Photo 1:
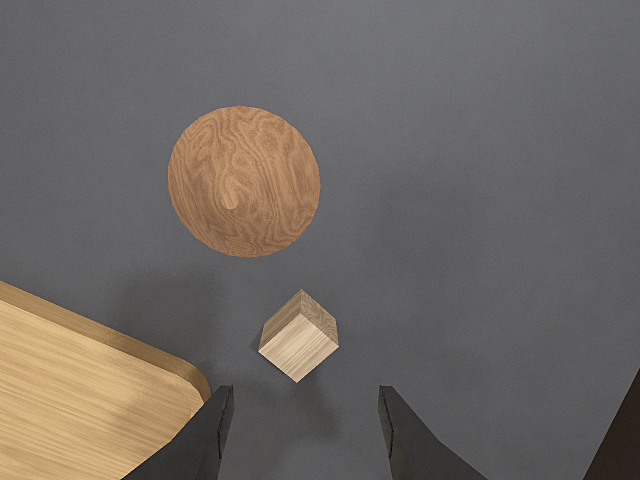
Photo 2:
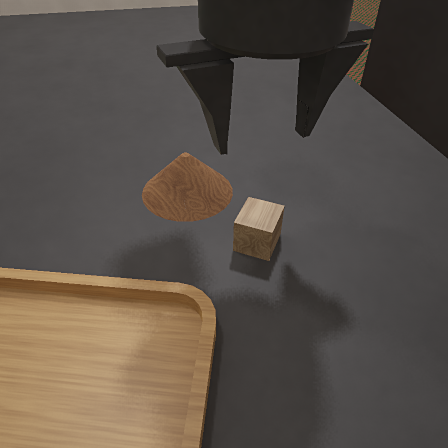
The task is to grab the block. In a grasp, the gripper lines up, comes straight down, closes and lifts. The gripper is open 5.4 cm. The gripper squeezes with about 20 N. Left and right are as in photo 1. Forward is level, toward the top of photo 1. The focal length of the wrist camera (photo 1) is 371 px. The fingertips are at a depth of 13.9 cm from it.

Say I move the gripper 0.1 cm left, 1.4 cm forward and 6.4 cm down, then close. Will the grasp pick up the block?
No

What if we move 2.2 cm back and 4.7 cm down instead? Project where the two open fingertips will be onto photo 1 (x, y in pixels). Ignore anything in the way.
(255, 366) and (360, 366)

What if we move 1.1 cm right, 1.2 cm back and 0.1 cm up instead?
(265, 424) and (406, 423)

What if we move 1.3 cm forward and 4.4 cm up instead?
(195, 478) and (411, 477)

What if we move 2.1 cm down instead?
(243, 362) and (369, 362)

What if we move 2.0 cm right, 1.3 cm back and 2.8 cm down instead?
(291, 375) and (409, 375)

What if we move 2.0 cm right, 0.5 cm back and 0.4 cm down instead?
(288, 400) and (426, 400)

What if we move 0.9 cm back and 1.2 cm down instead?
(241, 394) and (372, 394)

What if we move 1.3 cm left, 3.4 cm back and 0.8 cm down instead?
(212, 451) and (340, 450)
